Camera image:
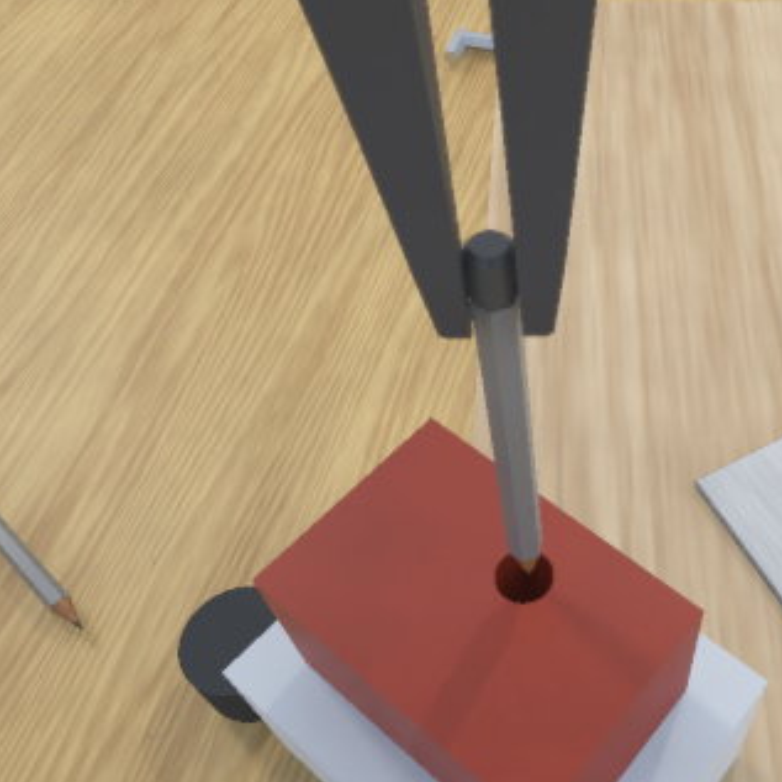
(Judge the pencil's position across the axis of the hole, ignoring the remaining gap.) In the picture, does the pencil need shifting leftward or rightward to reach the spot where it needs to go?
It needs shifting leftward.
